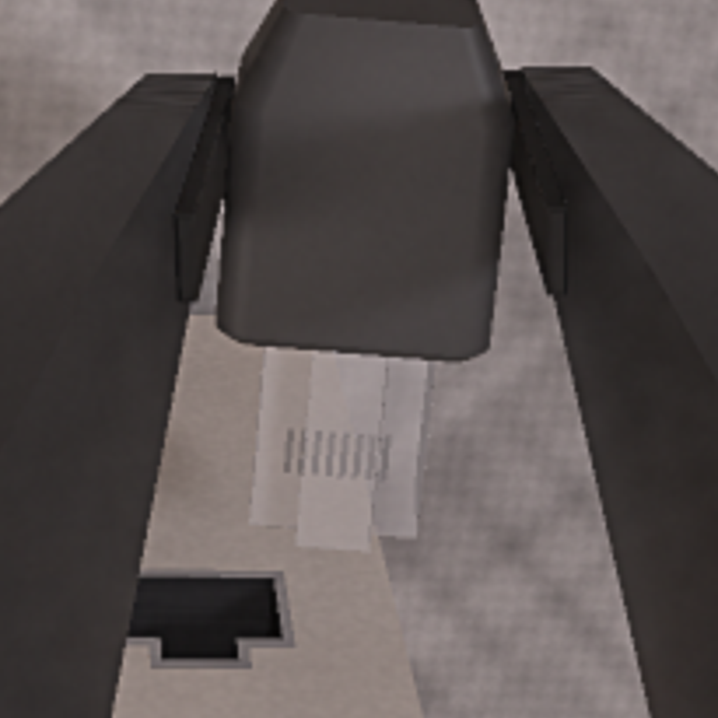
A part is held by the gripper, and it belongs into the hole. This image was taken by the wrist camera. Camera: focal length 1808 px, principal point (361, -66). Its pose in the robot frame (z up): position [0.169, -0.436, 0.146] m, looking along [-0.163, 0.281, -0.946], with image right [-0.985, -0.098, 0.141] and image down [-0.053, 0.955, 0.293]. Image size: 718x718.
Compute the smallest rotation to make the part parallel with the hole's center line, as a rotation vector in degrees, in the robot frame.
[-3, 0, -2]
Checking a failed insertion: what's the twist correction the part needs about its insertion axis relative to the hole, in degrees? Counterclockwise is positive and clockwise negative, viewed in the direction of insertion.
8.5°
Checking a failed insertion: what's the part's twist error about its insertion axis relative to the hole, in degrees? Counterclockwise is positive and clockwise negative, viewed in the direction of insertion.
-8.5°
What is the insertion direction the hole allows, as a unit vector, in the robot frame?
[0.03, 1.00, 0.00]
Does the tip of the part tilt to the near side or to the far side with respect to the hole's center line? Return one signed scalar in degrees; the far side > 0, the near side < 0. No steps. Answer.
-2.5
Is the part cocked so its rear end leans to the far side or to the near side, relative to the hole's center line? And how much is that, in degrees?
2.5 degrees to the far side
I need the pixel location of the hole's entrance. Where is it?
(196, 607)
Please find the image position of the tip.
(333, 507)
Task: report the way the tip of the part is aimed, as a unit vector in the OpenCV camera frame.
[-0.09, 0.97, 0.24]
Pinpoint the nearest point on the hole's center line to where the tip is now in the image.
(209, 492)
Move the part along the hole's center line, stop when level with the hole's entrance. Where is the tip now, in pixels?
(317, 621)
